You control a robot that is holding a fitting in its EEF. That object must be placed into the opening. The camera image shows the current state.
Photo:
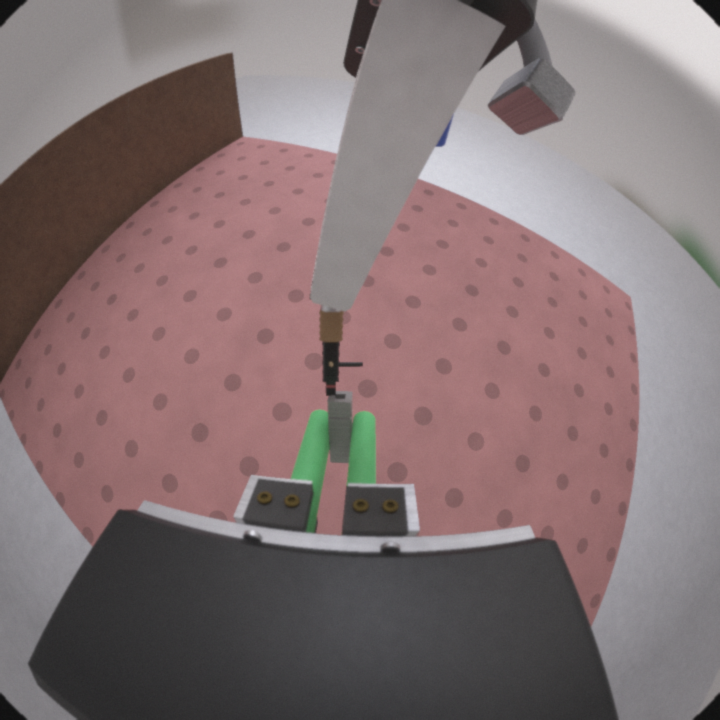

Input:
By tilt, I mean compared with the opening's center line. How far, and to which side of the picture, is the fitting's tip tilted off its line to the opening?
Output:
1.8° to the left

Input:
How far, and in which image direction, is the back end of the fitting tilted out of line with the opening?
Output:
1.8° to the right

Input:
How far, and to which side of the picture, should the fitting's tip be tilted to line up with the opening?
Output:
1.8° to the right

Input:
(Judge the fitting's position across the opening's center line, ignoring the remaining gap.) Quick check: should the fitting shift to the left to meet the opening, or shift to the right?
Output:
It should shift to the right.

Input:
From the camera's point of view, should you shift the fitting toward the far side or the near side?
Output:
The near side
